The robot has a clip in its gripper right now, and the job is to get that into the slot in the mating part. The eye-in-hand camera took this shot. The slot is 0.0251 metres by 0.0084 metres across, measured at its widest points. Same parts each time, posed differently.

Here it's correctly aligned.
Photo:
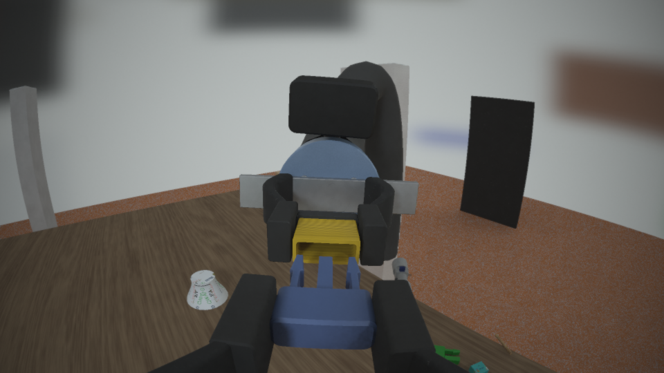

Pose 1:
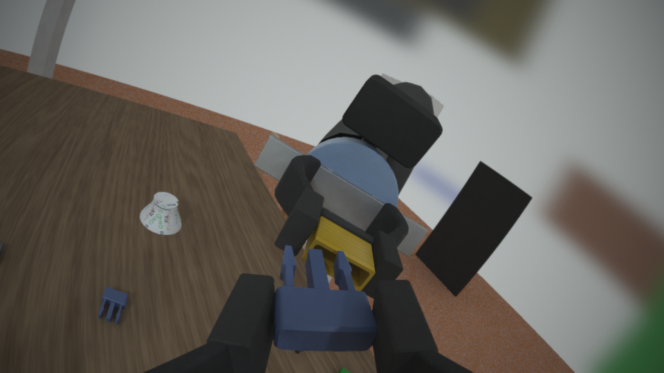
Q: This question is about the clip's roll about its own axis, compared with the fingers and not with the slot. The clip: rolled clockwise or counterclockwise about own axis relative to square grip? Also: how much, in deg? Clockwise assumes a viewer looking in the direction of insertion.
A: 10° clockwise
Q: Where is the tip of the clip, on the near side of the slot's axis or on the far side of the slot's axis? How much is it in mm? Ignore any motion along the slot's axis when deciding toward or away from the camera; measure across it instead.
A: 4.6 mm to the near side
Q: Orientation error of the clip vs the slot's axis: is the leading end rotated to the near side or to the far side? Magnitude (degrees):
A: 6° to the near side
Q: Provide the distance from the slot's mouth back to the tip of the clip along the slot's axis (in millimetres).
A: 3.3

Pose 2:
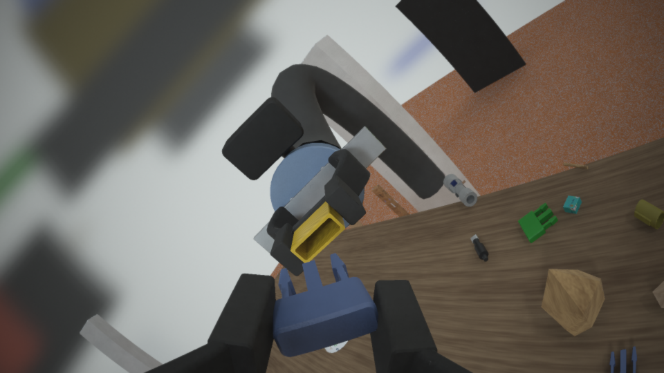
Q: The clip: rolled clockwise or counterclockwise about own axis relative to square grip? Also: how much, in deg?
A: 17° counterclockwise
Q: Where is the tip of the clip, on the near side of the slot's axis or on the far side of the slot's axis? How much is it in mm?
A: 1.6 mm to the near side
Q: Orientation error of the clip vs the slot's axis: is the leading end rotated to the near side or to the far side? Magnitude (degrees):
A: 4° to the far side
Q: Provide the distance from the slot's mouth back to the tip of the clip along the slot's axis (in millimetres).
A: 34.0
